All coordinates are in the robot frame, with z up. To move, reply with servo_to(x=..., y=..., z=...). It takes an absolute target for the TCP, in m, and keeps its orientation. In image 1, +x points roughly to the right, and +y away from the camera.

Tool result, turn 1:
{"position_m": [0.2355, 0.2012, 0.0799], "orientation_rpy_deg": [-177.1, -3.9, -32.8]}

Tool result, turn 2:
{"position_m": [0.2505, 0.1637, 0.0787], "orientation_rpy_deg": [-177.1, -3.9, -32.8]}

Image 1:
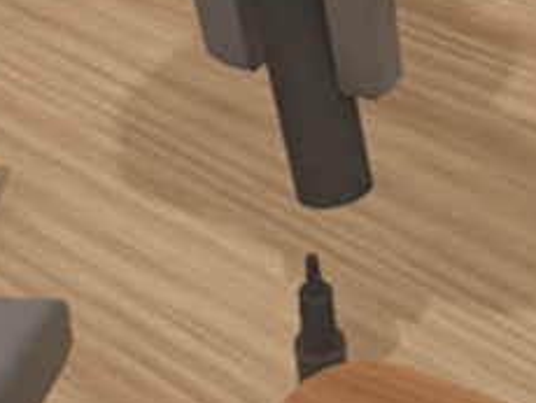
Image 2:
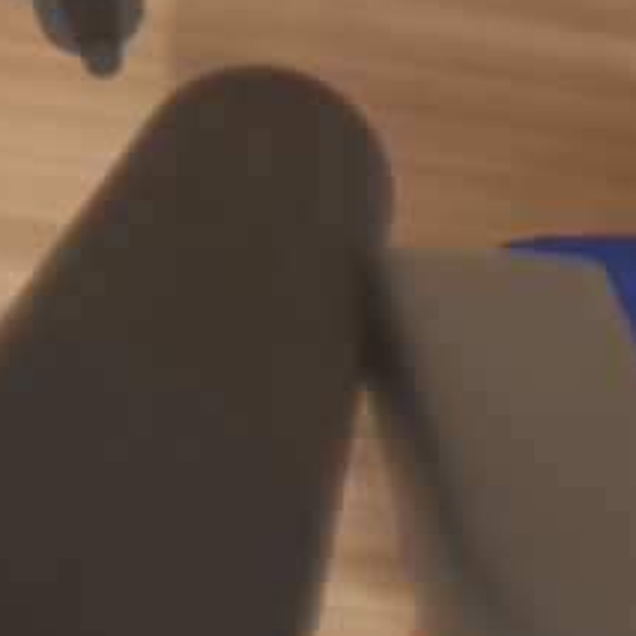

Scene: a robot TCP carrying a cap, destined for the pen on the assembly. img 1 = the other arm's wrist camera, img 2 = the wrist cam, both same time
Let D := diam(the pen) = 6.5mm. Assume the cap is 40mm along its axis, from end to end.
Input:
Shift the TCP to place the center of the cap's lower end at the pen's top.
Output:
servo_to(x=0.2461, y=0.1667, z=0.0630)
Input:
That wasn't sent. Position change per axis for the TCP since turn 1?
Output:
[0.0150, -0.0375, -0.0012]
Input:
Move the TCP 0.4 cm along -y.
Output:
servo_to(x=0.2505, y=0.1597, z=0.0787)
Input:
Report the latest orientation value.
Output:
[-177.1, -3.9, -32.8]
